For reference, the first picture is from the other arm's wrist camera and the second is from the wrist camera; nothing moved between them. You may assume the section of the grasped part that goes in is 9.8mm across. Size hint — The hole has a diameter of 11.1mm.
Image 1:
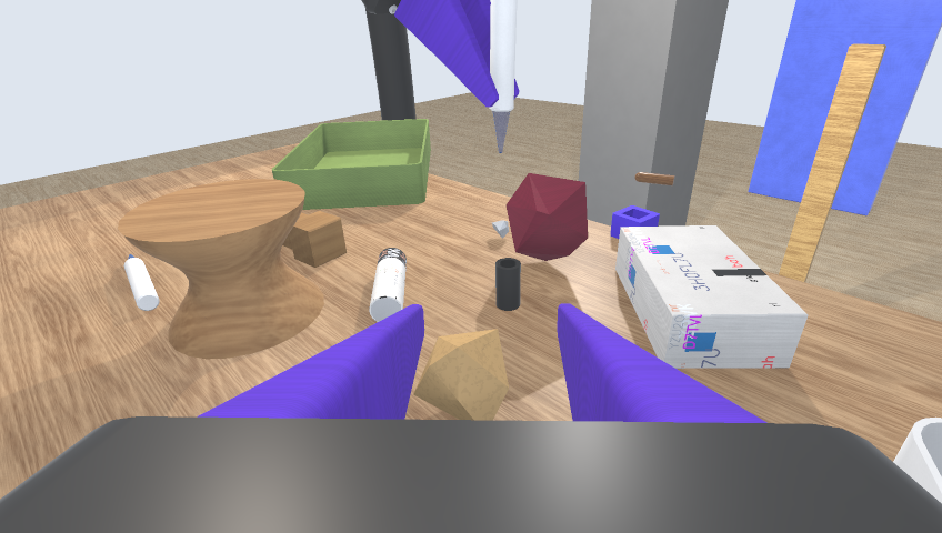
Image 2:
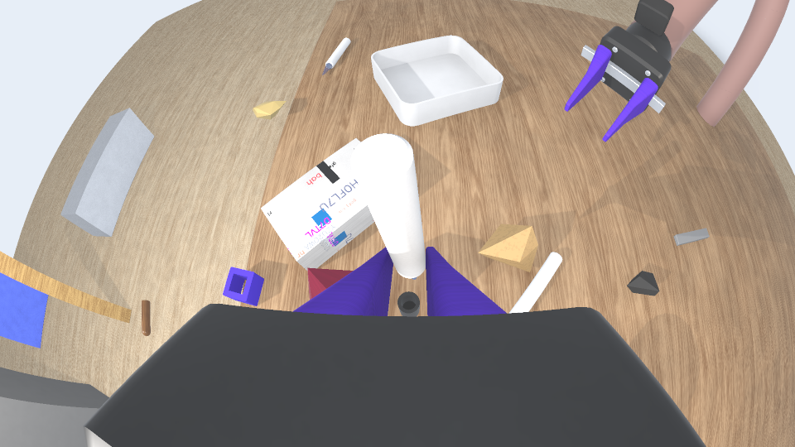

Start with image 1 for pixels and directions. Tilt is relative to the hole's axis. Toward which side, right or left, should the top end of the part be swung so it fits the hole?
left
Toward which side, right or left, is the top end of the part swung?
right
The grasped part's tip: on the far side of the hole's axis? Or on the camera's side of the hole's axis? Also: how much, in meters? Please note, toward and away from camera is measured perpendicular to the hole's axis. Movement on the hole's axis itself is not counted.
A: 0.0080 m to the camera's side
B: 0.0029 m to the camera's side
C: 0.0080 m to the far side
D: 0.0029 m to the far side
B
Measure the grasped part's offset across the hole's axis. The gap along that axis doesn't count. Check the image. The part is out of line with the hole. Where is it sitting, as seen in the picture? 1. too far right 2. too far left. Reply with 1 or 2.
2
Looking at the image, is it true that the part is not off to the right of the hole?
Yes
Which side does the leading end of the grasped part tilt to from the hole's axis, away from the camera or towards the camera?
towards
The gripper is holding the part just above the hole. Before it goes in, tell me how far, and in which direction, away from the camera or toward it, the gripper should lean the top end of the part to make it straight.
2.9 degrees, toward the camera
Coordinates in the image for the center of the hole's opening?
(508, 263)
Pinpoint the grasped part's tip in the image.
(500, 152)
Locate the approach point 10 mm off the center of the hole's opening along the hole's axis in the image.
(508, 249)
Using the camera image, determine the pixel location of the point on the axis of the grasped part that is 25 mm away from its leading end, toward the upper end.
(501, 106)
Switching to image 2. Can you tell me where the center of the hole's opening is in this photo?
(408, 302)
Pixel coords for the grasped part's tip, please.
(414, 277)
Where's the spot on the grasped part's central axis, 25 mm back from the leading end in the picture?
(410, 262)
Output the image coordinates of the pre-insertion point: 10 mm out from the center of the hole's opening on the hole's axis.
(408, 299)
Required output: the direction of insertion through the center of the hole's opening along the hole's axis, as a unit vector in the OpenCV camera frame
[0.06, 0.44, 0.90]
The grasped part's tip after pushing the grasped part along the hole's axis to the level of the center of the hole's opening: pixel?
(415, 304)
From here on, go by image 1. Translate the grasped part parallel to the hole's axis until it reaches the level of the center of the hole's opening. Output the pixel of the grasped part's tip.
(501, 265)
